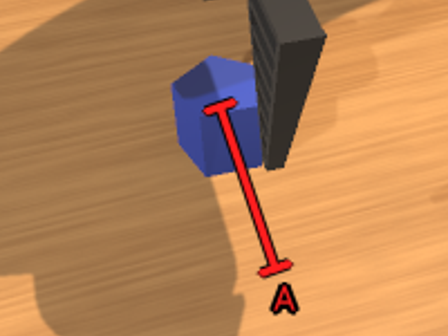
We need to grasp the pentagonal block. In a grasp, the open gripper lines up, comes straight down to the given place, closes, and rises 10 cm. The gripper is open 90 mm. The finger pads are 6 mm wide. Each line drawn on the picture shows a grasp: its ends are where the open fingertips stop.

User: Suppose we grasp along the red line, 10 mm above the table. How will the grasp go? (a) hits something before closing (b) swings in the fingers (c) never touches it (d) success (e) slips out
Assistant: a
